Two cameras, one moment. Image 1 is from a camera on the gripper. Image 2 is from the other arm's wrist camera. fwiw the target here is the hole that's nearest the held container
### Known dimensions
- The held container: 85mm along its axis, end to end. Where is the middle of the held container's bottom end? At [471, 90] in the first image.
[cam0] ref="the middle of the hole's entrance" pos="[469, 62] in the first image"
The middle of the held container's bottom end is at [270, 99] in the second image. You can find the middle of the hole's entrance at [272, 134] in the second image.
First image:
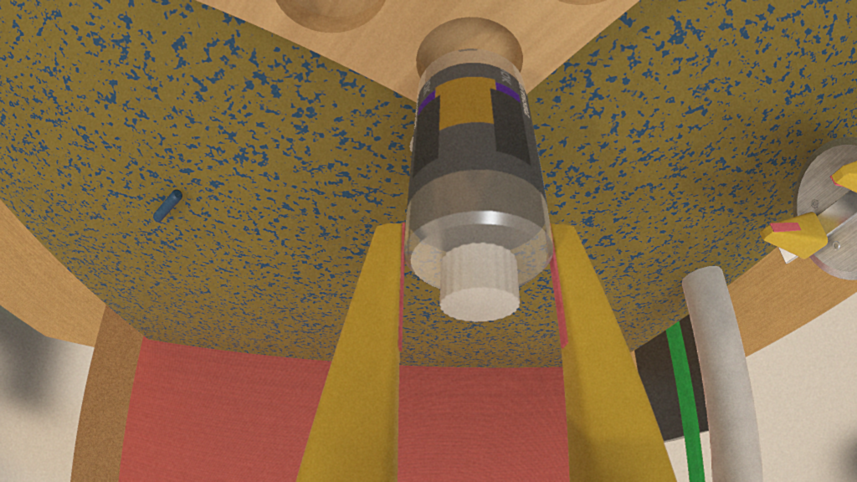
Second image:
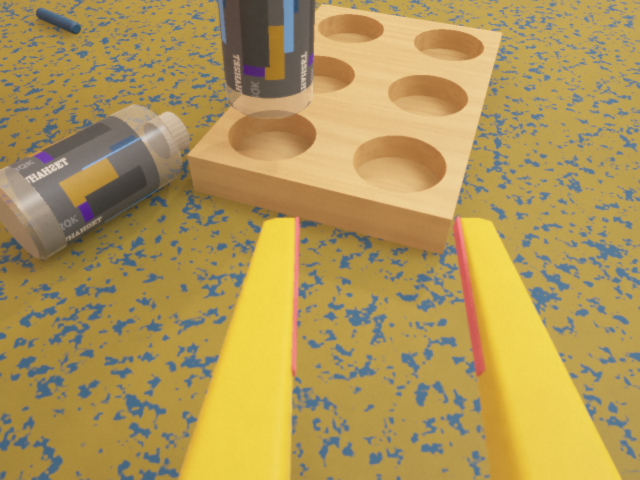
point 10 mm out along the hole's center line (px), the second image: [271, 116]
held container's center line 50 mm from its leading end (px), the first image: [476, 194]
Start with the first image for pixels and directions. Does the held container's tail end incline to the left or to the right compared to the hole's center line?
left
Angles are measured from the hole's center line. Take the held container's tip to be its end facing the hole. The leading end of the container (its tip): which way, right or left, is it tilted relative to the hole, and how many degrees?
Right, 2°
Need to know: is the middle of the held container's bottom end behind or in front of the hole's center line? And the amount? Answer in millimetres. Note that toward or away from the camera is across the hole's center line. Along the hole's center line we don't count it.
in front, 0.2 mm
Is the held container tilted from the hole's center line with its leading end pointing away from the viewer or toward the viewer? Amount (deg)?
away, 2°
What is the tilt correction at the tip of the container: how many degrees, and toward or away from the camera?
2° toward the camera
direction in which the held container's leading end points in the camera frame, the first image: [0.04, -0.83, 0.56]
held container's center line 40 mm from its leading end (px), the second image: [267, 10]
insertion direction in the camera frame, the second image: [-0.01, 0.70, 0.72]
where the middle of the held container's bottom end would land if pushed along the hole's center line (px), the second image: [272, 133]
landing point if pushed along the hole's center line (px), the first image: [468, 62]
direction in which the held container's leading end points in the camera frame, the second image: [-0.04, 0.73, 0.69]
